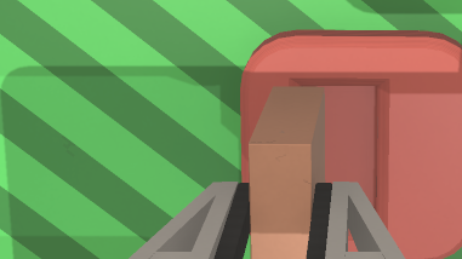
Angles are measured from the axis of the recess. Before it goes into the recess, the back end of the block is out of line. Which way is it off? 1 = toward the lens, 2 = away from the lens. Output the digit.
1
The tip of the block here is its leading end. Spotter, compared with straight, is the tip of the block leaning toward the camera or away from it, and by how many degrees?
Away from the camera, 1.6°
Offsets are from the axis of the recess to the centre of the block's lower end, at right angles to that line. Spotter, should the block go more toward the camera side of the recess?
No
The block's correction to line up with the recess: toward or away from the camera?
Away
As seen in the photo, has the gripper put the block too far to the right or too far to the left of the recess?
It has put it too far to the left.
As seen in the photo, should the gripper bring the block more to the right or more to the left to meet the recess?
It should bring it more to the right.
